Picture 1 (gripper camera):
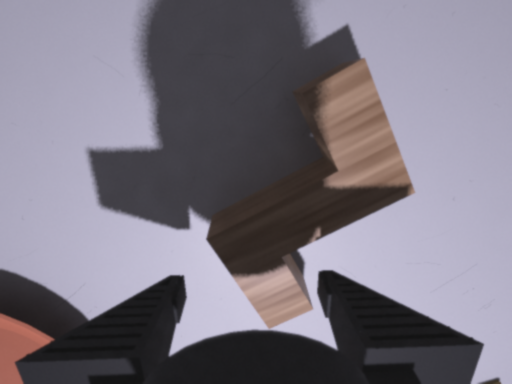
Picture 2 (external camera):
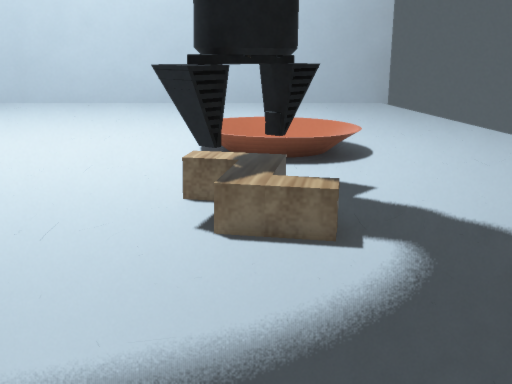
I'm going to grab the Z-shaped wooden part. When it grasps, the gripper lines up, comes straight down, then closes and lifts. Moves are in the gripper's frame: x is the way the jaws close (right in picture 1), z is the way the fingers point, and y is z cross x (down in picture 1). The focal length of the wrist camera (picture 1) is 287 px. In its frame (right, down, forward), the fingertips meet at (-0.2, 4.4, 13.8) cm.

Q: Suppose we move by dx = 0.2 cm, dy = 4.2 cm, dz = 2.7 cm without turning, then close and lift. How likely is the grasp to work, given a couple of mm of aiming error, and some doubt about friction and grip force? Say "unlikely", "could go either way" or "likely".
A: unlikely
